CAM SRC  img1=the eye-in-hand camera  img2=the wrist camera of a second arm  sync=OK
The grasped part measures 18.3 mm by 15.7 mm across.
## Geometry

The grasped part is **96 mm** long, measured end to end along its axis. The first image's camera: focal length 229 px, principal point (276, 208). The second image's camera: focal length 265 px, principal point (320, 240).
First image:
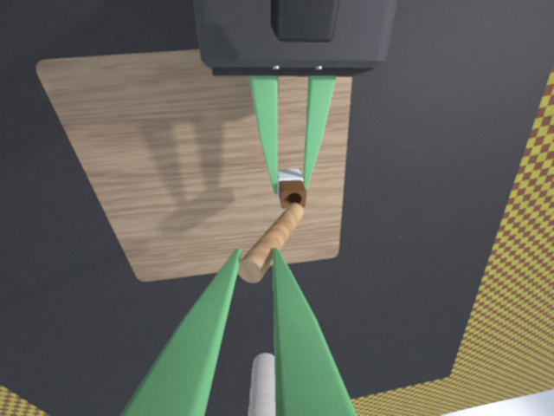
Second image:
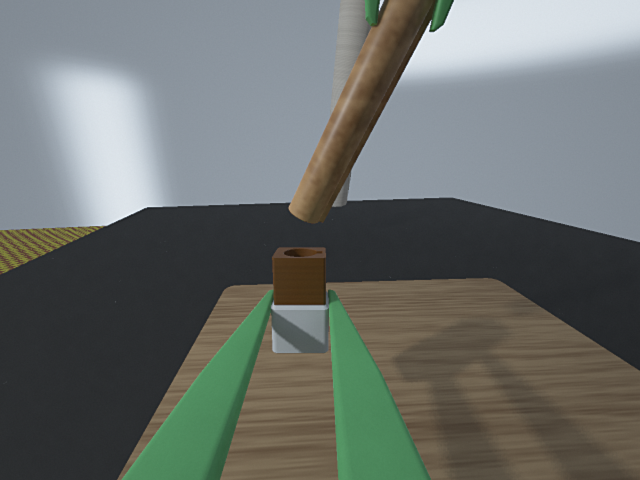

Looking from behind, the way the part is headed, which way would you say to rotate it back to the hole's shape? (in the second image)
Clockwise.

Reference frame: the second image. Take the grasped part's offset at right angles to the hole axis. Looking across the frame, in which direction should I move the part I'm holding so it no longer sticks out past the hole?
To the left.

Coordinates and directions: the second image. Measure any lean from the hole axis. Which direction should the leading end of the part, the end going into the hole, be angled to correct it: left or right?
right

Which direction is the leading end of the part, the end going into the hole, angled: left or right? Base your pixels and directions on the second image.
left

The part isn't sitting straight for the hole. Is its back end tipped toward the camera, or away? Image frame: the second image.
Toward

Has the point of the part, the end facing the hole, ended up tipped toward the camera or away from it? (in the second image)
Away from it

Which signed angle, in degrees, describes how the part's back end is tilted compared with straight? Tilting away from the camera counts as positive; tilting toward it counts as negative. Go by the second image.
-15°
